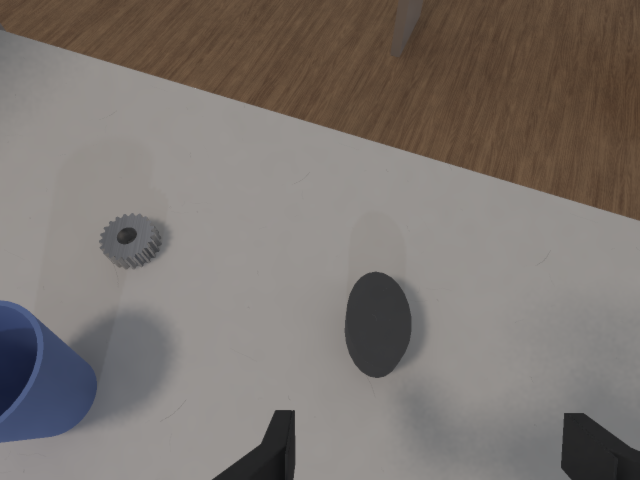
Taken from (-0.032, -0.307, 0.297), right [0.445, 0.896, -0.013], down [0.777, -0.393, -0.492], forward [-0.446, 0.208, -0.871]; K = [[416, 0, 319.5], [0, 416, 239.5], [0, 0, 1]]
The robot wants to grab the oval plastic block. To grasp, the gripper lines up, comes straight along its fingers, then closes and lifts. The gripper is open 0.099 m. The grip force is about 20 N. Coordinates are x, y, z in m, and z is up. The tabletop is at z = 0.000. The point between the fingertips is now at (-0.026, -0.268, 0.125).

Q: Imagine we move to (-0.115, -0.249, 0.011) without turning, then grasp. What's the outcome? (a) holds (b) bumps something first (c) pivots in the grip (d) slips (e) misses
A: a

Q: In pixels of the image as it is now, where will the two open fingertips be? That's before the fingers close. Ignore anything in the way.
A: (277, 314) and (415, 315)
